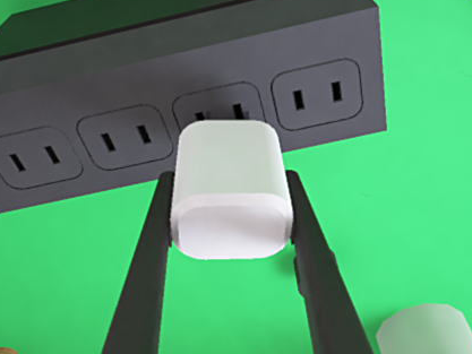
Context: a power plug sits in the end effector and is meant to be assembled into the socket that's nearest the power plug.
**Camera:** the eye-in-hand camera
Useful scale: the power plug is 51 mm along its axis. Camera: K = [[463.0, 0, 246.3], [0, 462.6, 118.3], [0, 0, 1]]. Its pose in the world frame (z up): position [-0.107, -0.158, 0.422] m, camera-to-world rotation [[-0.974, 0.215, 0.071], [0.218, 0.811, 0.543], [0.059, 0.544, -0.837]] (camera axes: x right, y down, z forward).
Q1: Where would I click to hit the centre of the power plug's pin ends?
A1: (227, 118)
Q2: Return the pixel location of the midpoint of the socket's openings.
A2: (220, 117)
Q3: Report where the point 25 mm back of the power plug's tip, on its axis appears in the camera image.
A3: (229, 165)
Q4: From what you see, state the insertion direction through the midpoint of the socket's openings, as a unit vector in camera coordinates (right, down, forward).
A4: [-0.06, -0.54, 0.84]
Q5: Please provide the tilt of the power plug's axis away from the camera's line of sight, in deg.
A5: 33°
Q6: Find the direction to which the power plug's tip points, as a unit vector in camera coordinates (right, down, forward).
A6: [-0.06, -0.54, 0.84]
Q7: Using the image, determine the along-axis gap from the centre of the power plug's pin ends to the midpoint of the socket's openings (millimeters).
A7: 0 mm
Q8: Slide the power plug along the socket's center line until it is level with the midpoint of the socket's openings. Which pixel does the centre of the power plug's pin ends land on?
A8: (227, 118)
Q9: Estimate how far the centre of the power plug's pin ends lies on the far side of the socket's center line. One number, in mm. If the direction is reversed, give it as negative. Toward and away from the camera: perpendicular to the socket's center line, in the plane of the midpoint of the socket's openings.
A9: 0
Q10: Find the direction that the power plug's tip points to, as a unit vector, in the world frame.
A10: [0.00, 0.00, -1.00]
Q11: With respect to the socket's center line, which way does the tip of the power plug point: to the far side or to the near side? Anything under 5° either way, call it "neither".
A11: neither
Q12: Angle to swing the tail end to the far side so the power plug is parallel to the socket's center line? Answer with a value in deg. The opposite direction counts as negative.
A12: 0
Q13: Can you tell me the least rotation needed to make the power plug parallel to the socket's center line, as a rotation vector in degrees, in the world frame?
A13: [0, 0, 0]
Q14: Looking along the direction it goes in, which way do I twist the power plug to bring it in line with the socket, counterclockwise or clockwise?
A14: Twist it 15° counterclockwise.
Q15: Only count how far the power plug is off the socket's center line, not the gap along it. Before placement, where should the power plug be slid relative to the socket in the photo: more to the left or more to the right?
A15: It should be slid more to the left.
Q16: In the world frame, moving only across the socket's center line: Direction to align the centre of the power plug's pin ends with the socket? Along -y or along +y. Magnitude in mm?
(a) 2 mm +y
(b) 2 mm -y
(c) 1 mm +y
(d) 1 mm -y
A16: d
